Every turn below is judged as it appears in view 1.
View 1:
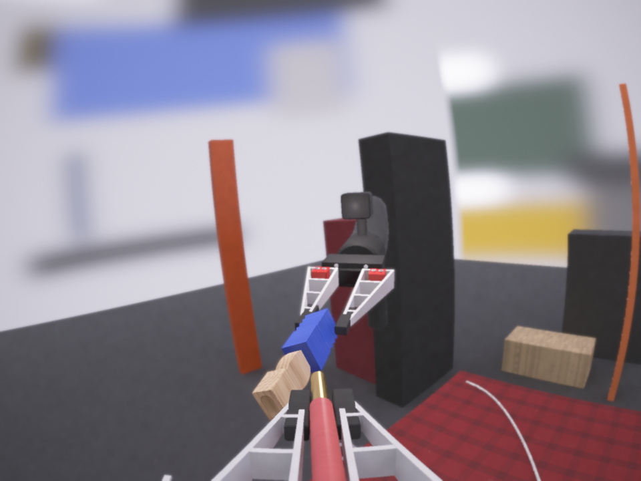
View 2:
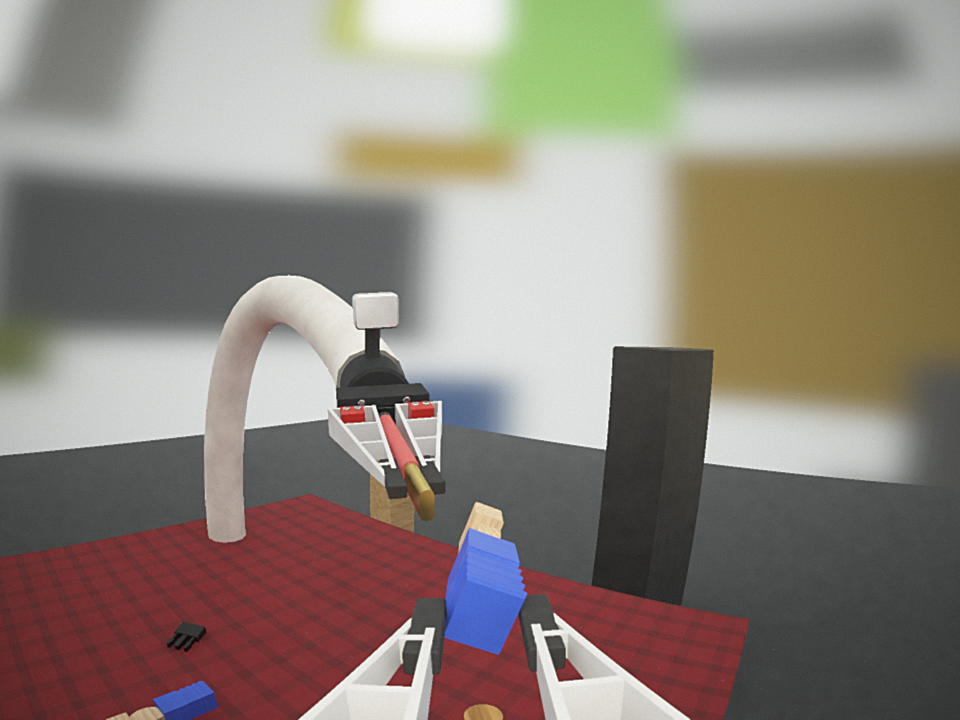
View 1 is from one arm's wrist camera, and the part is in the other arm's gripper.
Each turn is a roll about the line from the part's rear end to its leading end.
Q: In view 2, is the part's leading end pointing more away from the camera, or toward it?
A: away
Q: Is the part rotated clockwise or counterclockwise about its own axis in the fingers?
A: counterclockwise
